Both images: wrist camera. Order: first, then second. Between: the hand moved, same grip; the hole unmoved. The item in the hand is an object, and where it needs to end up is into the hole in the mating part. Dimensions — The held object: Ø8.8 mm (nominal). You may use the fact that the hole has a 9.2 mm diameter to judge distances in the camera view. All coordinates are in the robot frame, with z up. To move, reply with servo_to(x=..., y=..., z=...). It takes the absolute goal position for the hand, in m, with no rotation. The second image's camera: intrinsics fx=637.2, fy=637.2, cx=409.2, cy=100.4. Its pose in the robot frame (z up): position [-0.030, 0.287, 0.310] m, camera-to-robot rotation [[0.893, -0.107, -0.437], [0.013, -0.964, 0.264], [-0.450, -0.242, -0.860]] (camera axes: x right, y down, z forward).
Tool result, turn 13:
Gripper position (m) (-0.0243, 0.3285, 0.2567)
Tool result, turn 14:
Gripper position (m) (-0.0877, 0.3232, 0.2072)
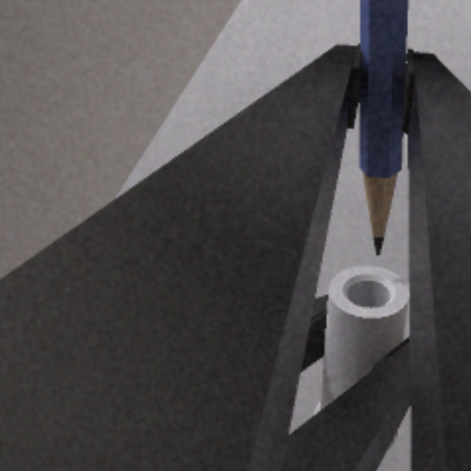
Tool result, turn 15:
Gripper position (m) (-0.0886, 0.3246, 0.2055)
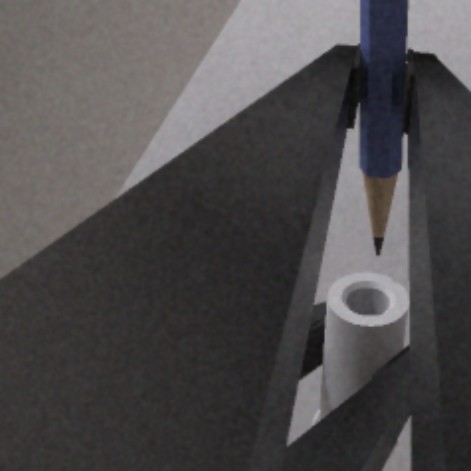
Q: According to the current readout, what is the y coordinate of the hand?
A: 0.3246

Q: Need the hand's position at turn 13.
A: (-0.0243, 0.3285, 0.2567)
